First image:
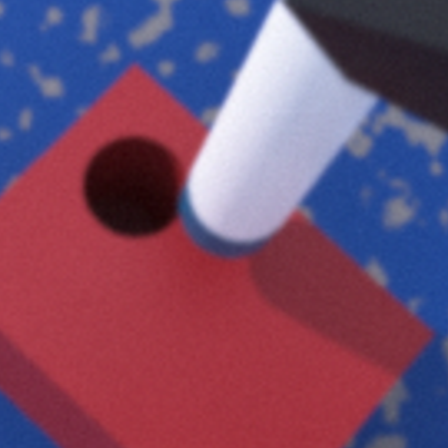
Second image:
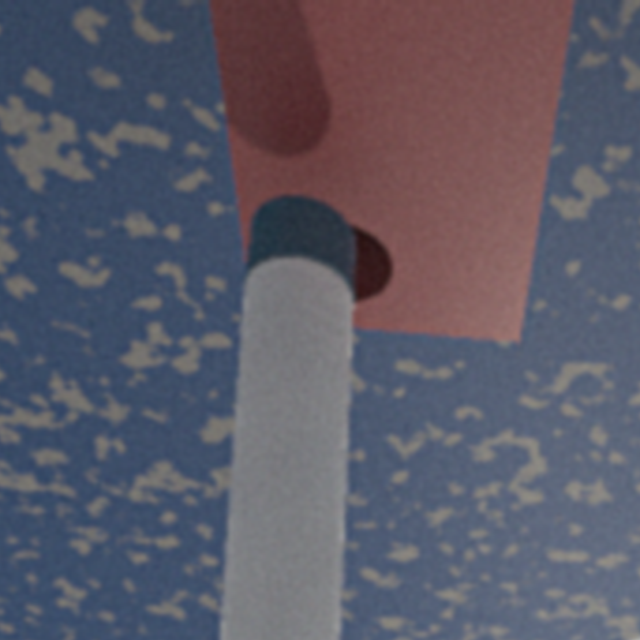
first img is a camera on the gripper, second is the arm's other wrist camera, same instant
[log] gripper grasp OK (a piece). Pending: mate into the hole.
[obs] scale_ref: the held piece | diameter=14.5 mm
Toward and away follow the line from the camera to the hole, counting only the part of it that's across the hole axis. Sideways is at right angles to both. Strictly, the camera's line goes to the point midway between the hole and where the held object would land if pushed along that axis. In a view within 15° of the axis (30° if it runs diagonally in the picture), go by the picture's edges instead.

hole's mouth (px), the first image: (135, 186)
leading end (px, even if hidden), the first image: (228, 210)
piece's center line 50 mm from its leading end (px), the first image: (300, 96)
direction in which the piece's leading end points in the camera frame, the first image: [-0.18, 0.38, 0.91]
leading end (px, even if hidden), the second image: (302, 231)
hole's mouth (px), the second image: (341, 264)
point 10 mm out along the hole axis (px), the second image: (338, 319)
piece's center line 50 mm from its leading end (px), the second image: (285, 553)
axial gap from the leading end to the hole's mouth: 7 mm
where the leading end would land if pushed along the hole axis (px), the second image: (305, 189)
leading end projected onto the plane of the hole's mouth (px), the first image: (220, 223)

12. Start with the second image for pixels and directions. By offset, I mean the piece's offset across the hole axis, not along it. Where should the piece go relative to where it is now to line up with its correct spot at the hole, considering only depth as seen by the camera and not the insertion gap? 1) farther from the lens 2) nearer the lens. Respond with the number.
1

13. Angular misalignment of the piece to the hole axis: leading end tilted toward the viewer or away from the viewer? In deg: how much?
0°

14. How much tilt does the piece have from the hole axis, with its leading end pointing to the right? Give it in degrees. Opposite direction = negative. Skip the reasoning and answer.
0
